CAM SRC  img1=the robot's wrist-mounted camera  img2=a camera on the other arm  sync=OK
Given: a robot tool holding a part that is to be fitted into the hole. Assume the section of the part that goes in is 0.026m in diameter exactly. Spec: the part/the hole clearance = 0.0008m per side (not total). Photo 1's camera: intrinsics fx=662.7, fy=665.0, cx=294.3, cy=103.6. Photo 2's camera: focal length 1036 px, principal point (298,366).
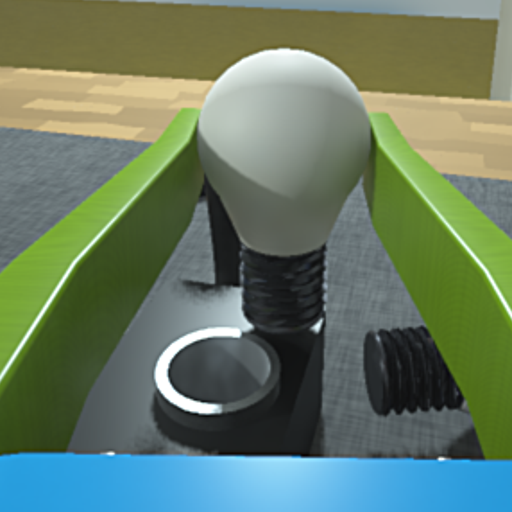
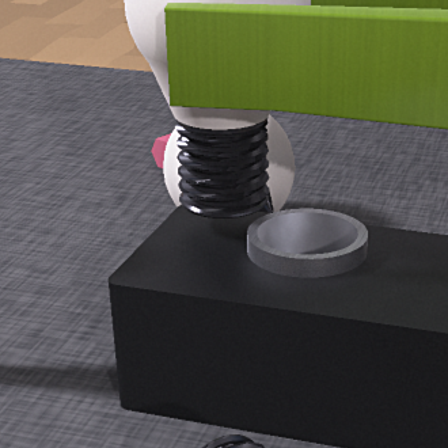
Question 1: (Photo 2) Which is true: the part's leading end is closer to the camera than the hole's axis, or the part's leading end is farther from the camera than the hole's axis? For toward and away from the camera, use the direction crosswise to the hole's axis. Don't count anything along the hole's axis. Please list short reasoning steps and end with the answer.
Photo 2: lower end at (224,201), hole at (307,232)
Photo 1: lower end at (283,309), hole at (218,367)
Let g be the gap along the axis, d the offset away from photo 2's camera, and s the offset to the right in photo 2
s ≈ -23.1 mm
In photo 2 it looks 8.5 mm out along the axis: 0.91 g + 0.41 d + 0.02 s = 8.5
In photo 1 it looks 19.8 mm across the axis (right is positive): 1.0 d - 0.04 s = 19.8
Solving: g = 1.3 mm, d = 18.9 mm
Final answer: Farther
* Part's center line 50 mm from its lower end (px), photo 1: (284,155)
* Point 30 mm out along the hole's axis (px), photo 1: (217,268)
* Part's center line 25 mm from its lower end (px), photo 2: (221,116)
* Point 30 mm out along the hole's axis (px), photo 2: (309,125)
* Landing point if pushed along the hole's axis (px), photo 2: (224,205)
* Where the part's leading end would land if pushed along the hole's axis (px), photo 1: (283,313)
